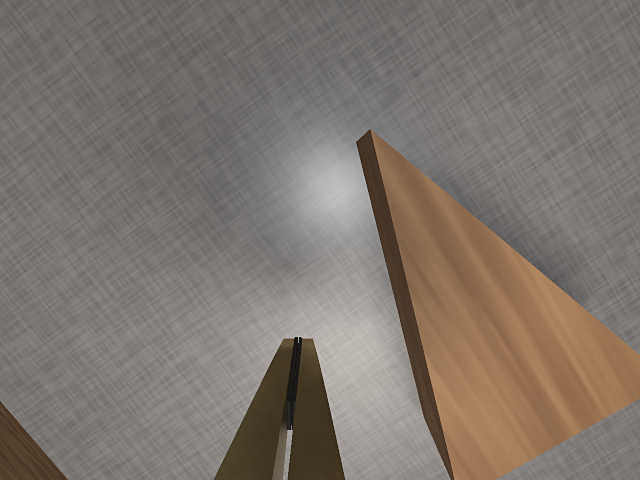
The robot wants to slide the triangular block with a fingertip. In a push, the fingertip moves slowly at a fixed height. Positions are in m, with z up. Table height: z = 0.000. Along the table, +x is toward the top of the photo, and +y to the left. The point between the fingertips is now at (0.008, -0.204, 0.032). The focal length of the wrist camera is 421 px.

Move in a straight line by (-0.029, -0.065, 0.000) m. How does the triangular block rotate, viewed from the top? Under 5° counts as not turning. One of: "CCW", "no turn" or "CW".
CCW

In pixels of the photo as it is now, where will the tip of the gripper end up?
(496, 430)

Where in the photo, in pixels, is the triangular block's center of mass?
(475, 319)

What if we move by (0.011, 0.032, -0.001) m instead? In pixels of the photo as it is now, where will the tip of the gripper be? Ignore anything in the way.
(198, 314)
